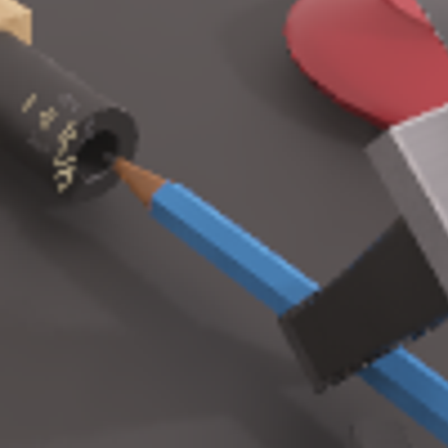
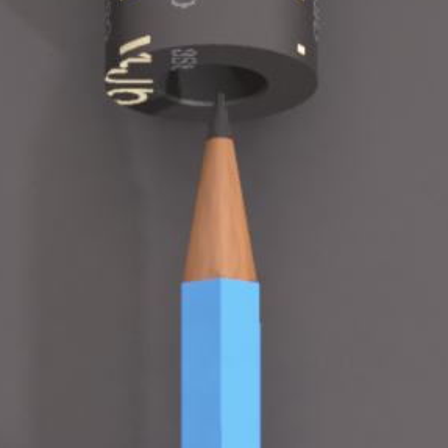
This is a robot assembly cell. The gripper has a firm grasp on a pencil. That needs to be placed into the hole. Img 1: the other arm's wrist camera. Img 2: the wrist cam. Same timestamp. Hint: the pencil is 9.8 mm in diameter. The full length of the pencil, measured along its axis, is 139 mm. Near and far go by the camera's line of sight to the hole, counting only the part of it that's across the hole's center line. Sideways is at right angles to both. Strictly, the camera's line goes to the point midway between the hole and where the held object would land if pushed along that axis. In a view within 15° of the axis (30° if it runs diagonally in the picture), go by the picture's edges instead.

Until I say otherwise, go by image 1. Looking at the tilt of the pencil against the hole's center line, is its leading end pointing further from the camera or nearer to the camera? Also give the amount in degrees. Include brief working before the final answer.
If it were straight, the pencil would be seen about 49° from end-on
It's seen about 49° from end-on
Its back end leans 49 - 49 = 0°
So: 0°
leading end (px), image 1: (103, 154)
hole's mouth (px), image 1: (97, 155)
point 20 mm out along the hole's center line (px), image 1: (151, 196)
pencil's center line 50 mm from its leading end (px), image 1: (249, 263)
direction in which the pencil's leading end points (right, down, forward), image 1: [-0.54, -0.46, 0.70]
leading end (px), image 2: (219, 94)
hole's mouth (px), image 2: (211, 86)
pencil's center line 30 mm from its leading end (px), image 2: (220, 356)
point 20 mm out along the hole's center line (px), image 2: (211, 258)
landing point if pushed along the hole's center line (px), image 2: (219, 83)
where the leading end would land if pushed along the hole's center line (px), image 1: (100, 152)
